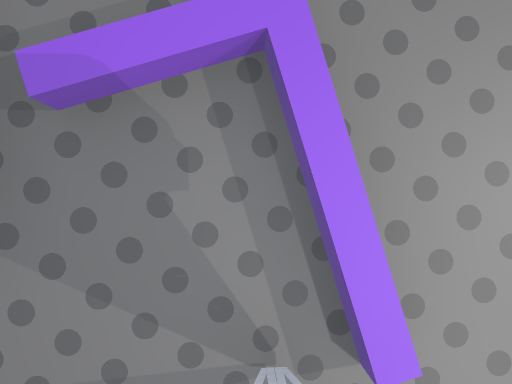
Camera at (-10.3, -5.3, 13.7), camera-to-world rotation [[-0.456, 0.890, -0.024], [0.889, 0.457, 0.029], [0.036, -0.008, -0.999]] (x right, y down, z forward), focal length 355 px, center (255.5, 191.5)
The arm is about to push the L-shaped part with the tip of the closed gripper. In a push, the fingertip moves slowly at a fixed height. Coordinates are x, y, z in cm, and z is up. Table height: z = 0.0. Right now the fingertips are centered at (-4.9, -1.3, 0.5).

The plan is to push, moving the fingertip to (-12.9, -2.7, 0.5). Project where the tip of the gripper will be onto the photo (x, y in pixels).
(337, 165)

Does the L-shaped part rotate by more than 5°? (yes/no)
yes
